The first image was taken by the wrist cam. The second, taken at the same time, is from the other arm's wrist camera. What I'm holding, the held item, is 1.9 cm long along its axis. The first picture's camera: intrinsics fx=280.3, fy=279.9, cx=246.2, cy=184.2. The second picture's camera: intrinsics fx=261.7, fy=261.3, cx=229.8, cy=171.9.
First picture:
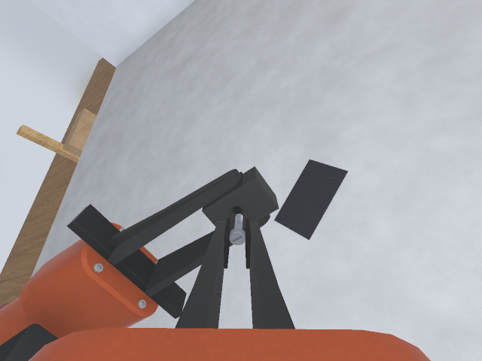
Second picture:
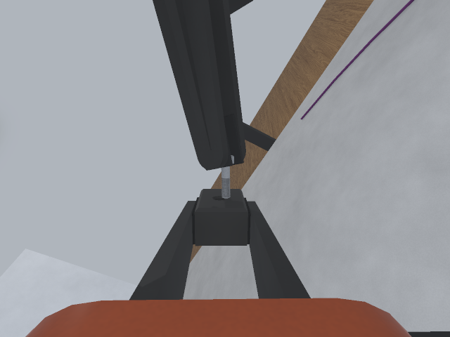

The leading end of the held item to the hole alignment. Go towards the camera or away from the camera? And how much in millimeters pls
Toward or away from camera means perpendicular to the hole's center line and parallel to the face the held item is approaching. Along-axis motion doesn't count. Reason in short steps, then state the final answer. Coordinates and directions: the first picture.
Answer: The first picture: tip at x=239, y=216, hole at x=236, y=211
The second picture: tip at x=226, y=197, hole at x=219, y=198
Let g be the gap along the axis, d the offset away from the first picture's camera, and s the offset to the right in the first picture
s ≈ 1.3 mm
In the first picture it looks 2.7 mm out along the axis: 0.52 g + 0.86 d - 0.01 s = 2.7
In the second picture it looks 0.4 mm out along the axis: 0.96 g - 0.17 d + 0.23 s = 0.4
Solving: g = 0.6 mm, d = 2.8 mm
=> Towards, 2.8 mm
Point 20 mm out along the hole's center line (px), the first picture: x=236, y=234
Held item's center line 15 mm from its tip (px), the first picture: x=237, y=233
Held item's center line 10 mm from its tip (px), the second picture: x=225, y=175
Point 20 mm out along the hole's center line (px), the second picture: x=219, y=154
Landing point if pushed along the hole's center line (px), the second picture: x=226, y=198
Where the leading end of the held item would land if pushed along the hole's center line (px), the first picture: x=239, y=216
